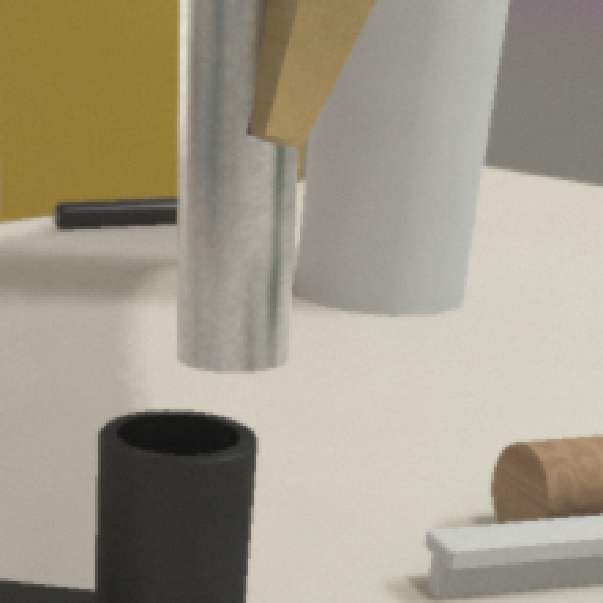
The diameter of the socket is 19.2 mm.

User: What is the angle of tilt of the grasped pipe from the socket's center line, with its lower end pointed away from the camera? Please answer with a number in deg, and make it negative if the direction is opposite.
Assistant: 0
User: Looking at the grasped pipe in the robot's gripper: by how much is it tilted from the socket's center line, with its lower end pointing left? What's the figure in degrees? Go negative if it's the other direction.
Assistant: -2
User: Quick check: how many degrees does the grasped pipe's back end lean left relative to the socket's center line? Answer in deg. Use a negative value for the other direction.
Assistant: +2
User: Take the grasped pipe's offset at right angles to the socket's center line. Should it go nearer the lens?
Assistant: Yes
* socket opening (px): (178, 434)
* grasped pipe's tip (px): (232, 356)
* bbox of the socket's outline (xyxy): [116, 414, 240, 455]
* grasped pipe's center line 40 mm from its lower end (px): (240, 72)
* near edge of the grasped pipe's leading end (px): (232, 373)
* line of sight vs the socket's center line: 71°
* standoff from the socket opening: 12 mm
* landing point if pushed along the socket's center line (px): (227, 431)
